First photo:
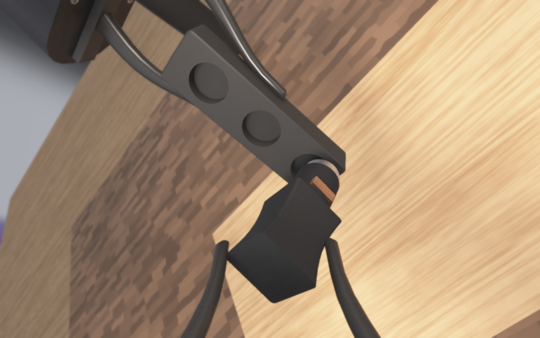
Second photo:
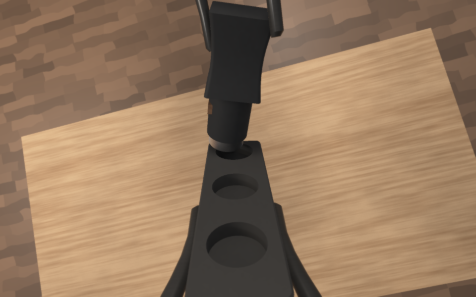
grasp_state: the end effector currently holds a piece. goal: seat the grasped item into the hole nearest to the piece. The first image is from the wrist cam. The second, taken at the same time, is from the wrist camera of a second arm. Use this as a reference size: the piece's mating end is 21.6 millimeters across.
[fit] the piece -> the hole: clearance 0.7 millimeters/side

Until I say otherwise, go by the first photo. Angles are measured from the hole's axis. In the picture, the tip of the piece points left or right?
right

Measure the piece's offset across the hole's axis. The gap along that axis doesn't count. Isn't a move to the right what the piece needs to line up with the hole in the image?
No

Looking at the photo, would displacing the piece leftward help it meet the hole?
Yes

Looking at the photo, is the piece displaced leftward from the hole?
No
